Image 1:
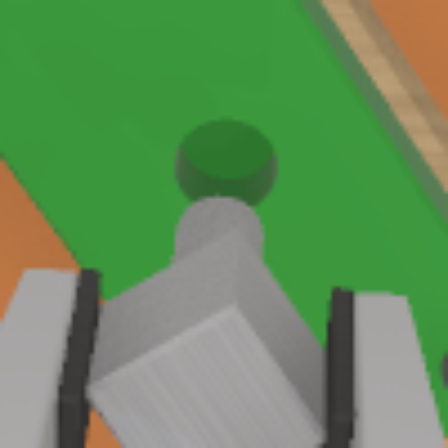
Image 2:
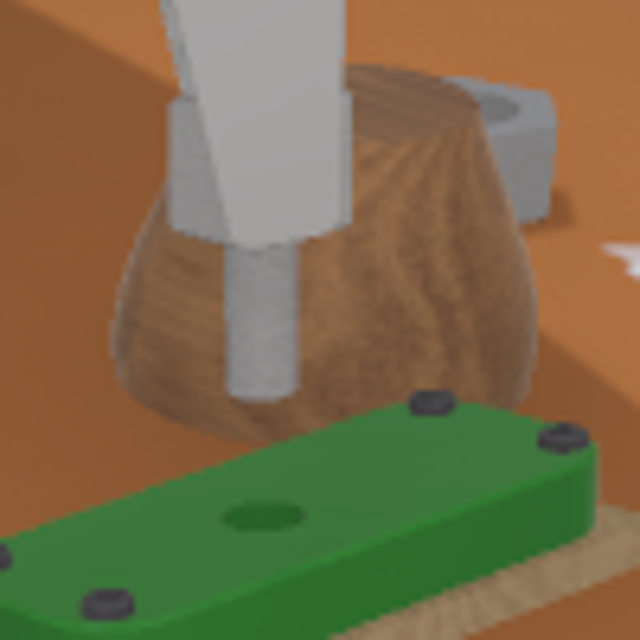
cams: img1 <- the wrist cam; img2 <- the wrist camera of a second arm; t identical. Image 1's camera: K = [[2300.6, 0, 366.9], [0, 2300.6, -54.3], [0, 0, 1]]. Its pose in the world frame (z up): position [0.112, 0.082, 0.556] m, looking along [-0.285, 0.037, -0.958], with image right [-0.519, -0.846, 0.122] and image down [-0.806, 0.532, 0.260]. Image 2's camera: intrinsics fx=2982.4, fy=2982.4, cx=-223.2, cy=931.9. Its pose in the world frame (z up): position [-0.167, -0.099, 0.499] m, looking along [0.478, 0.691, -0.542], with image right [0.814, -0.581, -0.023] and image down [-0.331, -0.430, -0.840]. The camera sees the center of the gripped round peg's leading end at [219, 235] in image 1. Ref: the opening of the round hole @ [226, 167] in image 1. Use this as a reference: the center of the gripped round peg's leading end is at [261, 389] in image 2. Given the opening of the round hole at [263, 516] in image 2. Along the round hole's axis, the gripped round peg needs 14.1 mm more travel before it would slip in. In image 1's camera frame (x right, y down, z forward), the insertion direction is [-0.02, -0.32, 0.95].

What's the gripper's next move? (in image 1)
It's lined up and straight, so slide it straight in.
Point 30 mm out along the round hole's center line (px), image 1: [212, 326]
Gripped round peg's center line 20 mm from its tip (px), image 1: [211, 349]
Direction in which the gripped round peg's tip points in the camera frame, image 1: [-0.03, -0.31, 0.95]
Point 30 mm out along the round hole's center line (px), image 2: [259, 239]
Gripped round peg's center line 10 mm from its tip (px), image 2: [261, 295]
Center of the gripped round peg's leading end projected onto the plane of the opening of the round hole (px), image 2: [263, 516]
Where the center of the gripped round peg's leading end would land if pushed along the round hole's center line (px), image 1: [225, 167]
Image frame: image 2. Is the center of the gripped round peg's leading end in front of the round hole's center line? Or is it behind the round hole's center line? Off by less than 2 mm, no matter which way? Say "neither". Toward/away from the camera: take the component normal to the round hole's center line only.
neither
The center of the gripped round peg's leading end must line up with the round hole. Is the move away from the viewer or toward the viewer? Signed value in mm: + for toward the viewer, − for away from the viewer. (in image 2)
0.0
